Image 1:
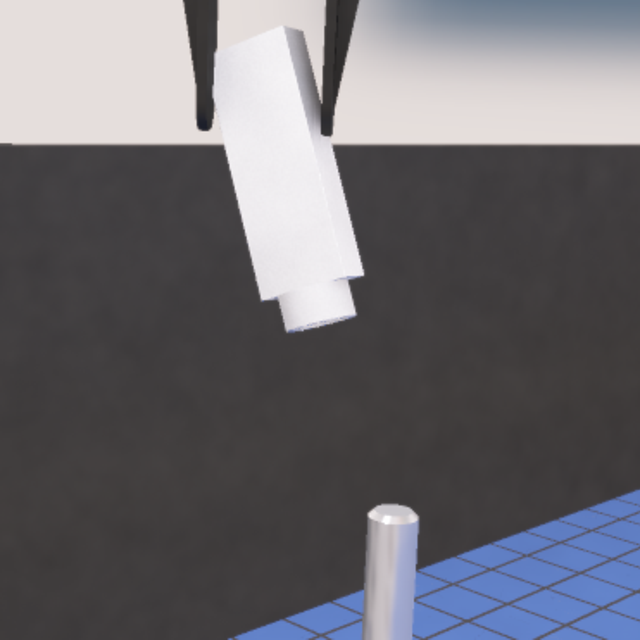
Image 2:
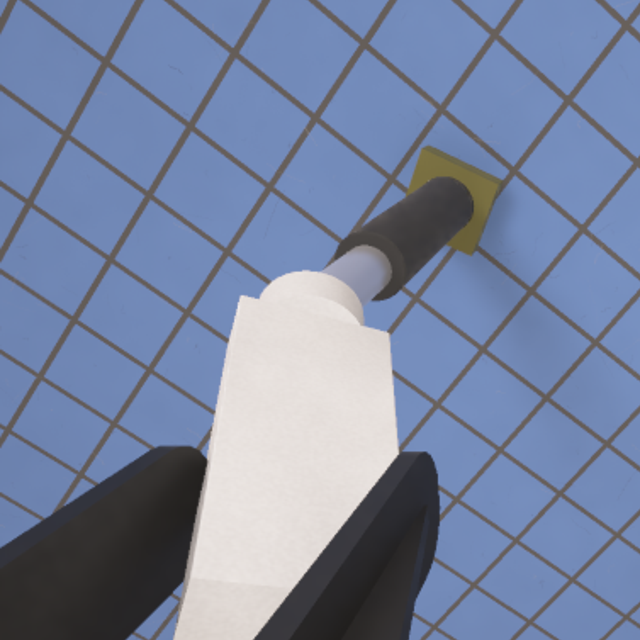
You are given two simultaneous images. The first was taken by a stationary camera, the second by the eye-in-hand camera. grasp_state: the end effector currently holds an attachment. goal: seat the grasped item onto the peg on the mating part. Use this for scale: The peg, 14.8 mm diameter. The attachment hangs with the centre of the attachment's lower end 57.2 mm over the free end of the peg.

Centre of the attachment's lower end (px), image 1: x=321, y=324
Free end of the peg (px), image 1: x=393, y=510
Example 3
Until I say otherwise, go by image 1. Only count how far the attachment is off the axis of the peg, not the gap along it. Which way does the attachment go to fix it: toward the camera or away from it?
Away from the camera, 17.9 mm.
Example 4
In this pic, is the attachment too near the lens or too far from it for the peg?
Too near
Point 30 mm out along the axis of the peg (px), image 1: x=399, y=410
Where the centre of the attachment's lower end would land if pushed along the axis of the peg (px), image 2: x=394, y=246
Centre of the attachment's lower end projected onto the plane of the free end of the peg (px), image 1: x=311, y=524
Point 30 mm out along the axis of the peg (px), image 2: x=269, y=349
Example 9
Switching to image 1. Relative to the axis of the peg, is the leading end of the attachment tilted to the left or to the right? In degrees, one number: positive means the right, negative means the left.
17
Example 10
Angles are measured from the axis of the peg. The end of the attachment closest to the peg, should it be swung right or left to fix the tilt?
It should be swung left.
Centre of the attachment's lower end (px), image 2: x=311, y=314
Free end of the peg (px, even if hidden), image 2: x=316, y=311
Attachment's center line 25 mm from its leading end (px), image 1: x=300, y=236
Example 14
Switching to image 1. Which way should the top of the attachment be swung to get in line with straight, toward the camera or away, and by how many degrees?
Toward the camera, 13°
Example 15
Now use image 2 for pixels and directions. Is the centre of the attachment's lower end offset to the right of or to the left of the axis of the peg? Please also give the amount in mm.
23.5 mm right
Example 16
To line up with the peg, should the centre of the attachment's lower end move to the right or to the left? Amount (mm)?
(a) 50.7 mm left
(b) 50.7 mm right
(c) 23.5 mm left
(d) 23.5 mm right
c
